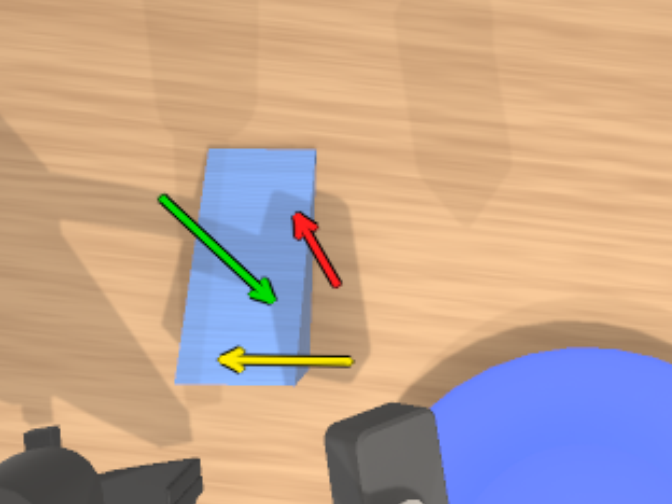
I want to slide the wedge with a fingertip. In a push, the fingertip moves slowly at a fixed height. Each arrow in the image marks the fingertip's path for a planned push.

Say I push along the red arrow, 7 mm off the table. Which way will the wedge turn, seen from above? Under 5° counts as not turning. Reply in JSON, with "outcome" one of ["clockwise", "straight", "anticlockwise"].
{"outcome": "anticlockwise"}
